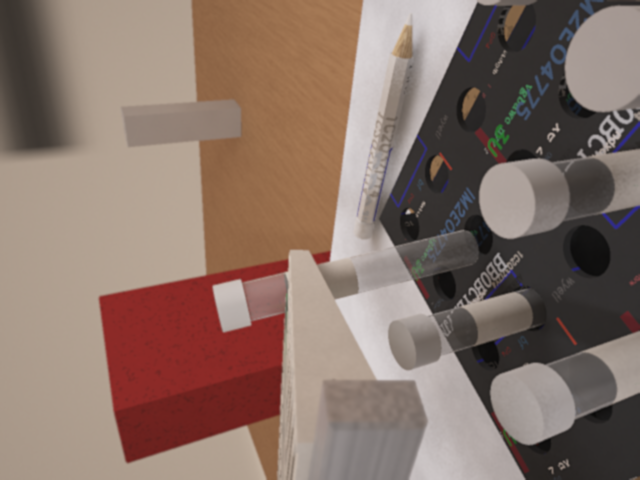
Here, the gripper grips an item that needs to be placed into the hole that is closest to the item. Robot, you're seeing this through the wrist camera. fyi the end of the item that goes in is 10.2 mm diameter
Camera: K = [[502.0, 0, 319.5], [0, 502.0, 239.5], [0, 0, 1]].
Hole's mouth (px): (477, 235)
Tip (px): (470, 246)
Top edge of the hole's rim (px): (473, 214)
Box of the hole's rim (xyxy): [464, 214, 492, 256]
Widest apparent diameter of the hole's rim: 42 px
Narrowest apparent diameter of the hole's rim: 28 px
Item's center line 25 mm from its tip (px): (388, 266)
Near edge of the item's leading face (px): (477, 245)
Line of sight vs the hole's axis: 51 degrees
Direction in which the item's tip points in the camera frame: [0.96, -0.22, 0.19]
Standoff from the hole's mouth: 6.4 mm
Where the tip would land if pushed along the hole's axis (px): (487, 242)
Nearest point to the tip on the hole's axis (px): (460, 239)
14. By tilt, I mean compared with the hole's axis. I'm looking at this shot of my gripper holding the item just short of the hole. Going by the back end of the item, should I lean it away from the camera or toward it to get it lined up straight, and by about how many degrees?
Toward the camera, 11°
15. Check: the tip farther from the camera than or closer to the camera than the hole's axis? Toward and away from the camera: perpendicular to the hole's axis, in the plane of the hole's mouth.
Closer
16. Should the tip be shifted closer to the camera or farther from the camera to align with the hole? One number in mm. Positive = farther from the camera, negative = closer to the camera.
+3.3
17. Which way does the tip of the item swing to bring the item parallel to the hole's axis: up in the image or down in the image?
Down
